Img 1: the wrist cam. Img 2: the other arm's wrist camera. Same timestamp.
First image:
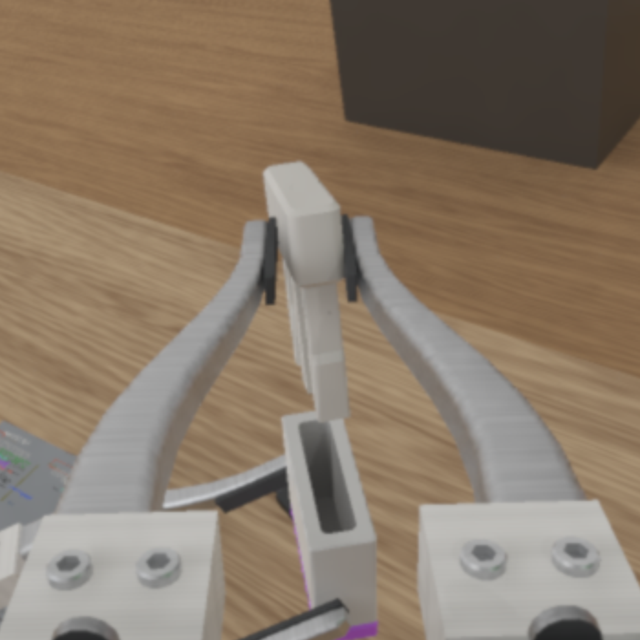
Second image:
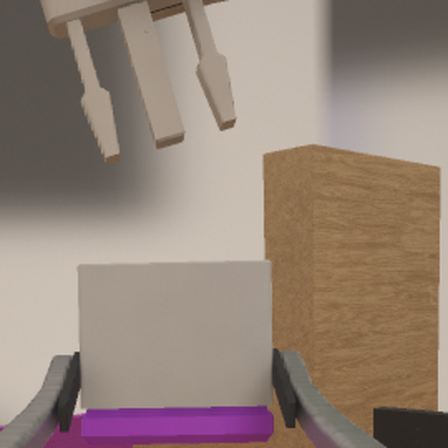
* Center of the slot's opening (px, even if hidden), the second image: (174, 266)
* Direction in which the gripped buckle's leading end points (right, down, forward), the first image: [0.12, 0.92, 0.37]
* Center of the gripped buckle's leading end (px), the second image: (170, 142)
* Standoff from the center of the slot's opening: 26 mm
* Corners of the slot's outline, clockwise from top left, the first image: (296, 422), (328, 417), (358, 529), (321, 535)
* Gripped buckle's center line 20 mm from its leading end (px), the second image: (143, 48)
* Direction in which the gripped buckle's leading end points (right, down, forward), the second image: [0.29, 0.96, 0.04]

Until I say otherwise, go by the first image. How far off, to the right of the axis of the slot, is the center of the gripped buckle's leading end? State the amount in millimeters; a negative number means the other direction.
0
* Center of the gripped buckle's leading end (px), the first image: (320, 386)
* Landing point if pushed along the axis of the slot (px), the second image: (172, 266)

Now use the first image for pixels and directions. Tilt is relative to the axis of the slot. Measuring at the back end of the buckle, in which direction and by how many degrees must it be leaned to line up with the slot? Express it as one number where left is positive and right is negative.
-3°

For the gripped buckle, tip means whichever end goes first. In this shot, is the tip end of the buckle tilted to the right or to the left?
It's tilted to the right.

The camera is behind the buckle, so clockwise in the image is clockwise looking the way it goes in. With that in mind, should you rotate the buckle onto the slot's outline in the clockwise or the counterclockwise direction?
Rotate it in the clockwise direction.

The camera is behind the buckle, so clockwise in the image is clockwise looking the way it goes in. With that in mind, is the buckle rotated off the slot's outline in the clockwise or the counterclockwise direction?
It's rotated off in the counterclockwise direction.
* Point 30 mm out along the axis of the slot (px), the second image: (171, 121)

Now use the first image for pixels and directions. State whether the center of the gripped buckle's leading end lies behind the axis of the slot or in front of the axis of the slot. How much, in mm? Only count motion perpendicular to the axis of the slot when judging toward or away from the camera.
0 mm

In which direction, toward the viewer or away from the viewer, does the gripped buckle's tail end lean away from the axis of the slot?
Away

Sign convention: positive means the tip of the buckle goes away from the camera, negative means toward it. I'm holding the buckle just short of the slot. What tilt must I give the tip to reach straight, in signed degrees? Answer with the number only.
15
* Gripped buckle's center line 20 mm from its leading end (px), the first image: (310, 295)
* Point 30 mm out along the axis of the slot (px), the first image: (318, 371)
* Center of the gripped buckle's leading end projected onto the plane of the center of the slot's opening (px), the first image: (326, 471)
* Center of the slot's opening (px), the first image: (325, 472)

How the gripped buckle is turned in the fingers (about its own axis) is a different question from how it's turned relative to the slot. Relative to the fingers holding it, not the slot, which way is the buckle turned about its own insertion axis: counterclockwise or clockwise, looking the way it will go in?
Counterclockwise

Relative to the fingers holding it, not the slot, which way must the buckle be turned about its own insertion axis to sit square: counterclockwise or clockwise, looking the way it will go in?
Clockwise

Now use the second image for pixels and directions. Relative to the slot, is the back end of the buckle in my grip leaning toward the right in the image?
No

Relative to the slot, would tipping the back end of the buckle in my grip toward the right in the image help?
Yes
